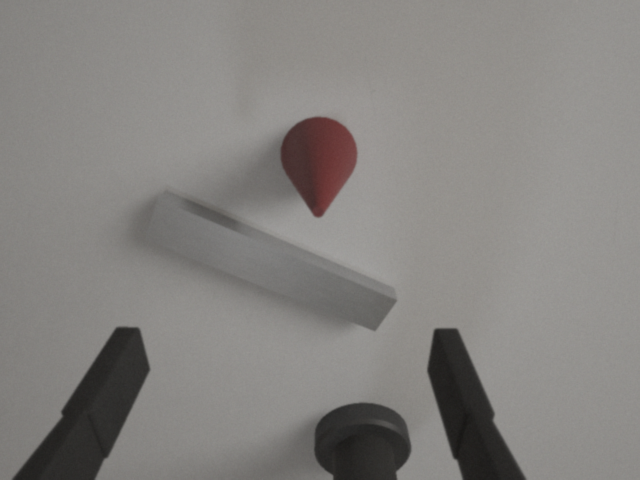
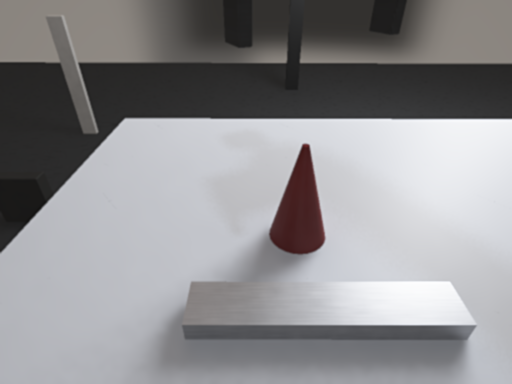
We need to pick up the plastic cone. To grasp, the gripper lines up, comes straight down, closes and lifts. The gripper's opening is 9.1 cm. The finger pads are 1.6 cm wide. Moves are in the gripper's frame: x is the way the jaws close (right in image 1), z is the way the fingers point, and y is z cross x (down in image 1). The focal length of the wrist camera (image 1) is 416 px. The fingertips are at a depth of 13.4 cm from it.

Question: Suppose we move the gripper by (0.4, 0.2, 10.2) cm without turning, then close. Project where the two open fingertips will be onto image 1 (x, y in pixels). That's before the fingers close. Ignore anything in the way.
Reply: (224, 218) and (393, 219)

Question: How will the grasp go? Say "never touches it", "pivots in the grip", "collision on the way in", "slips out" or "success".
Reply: slips out

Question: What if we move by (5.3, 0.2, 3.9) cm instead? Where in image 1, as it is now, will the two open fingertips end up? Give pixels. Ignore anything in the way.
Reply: (312, 285) and (536, 286)

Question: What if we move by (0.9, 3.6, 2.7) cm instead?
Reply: (208, 367) and (426, 368)

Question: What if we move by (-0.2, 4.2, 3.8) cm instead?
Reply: (192, 360) and (394, 361)
